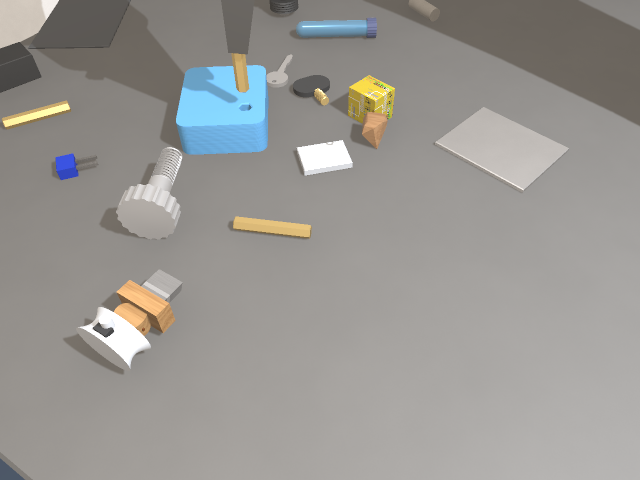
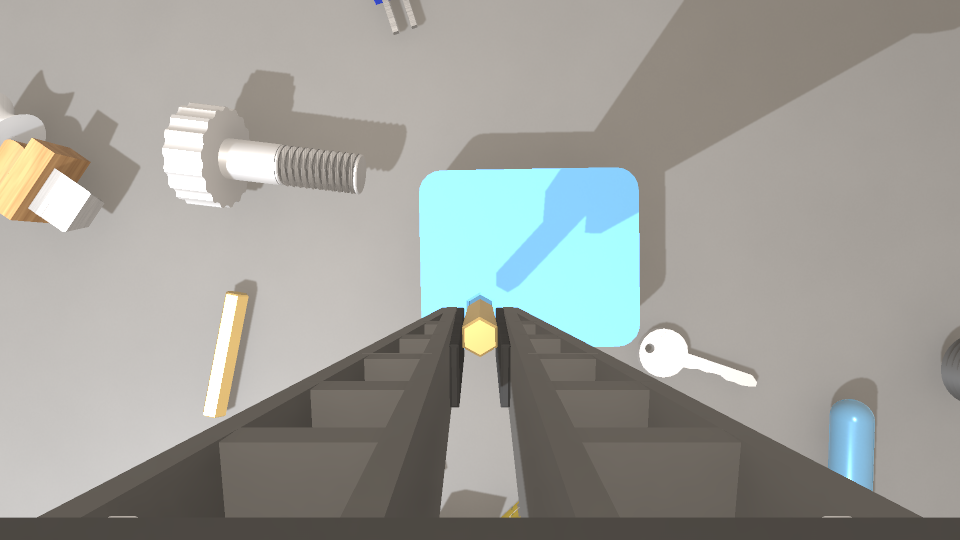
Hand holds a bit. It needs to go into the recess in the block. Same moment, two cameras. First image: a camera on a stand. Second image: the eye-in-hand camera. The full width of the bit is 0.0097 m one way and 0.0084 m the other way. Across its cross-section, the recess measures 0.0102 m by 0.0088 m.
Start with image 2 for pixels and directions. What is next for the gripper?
It's lined up and straight, so guide it straight in.
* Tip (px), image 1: (242, 89)
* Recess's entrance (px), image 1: (245, 106)
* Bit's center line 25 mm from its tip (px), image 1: (239, 59)
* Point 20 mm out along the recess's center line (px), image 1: (242, 84)
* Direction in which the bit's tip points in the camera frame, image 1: [0.01, 0.67, 0.75]
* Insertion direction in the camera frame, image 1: [0.01, 0.67, 0.75]
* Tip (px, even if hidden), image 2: (480, 312)
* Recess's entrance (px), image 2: (480, 308)
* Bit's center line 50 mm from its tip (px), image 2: (479, 335)
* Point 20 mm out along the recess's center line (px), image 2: (480, 314)
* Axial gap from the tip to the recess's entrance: 15 mm
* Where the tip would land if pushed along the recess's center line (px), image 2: (480, 308)
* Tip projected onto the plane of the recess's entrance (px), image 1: (245, 106)
